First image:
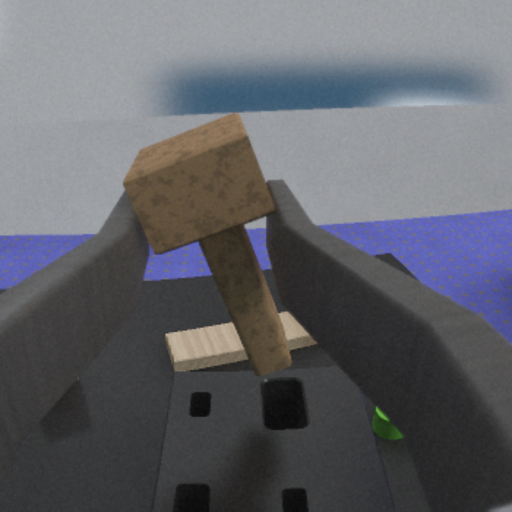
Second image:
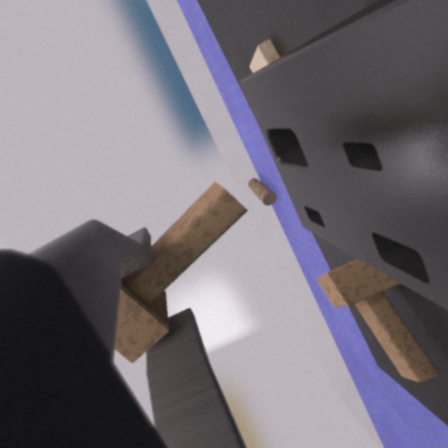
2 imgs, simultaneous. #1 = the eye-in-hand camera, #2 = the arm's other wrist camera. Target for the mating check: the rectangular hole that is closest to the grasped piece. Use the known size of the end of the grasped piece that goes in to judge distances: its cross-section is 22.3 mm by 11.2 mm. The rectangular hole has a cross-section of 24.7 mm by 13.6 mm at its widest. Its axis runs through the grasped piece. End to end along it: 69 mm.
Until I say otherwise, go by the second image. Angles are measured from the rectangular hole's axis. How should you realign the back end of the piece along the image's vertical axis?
Tilt it up
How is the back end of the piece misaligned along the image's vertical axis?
Tilted down
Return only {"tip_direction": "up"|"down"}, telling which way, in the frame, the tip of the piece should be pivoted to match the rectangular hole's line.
{"tip_direction": "down"}
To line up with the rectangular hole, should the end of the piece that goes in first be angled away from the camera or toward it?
away
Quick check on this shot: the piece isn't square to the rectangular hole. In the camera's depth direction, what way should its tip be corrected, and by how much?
Away from the camera, 6°
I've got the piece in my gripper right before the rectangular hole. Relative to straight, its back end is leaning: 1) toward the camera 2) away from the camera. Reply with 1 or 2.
2
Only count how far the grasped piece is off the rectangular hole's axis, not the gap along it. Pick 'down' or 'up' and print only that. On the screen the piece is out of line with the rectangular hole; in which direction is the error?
down
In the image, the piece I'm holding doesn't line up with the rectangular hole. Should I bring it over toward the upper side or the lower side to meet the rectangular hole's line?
upper
